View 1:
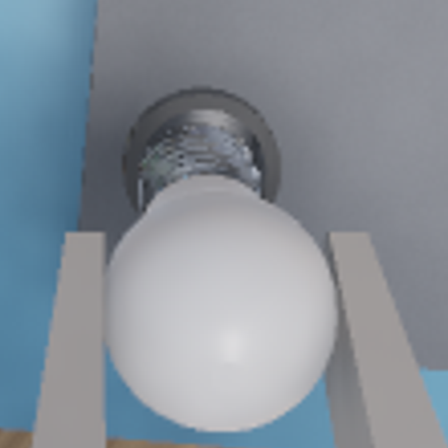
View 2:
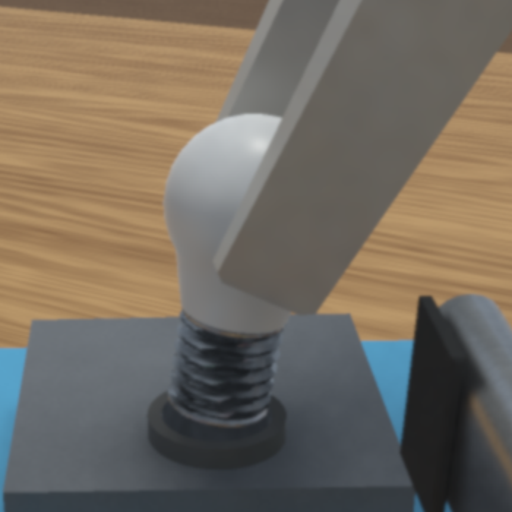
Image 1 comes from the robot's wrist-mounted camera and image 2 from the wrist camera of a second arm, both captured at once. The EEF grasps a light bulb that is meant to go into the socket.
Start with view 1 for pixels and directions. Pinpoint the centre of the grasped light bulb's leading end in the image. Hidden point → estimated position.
(196, 175)
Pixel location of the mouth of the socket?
(202, 171)
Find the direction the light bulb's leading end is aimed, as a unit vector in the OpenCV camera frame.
[0.02, -0.34, 0.94]
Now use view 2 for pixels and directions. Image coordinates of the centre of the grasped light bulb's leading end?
(217, 404)
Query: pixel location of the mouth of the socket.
(216, 413)
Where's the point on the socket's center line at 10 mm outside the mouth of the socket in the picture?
(217, 359)
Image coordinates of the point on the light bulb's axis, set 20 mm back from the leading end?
(237, 292)
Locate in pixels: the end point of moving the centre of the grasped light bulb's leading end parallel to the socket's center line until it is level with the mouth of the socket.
(217, 416)
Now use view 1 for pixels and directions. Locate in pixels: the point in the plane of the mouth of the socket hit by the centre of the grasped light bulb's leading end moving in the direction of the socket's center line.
(195, 170)
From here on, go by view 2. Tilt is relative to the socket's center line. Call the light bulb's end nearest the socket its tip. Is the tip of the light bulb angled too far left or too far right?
Too far left
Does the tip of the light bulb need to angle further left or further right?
Further right
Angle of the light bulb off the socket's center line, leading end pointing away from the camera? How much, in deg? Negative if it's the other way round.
-1
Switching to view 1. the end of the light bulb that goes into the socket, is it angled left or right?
right
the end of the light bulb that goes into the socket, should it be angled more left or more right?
left
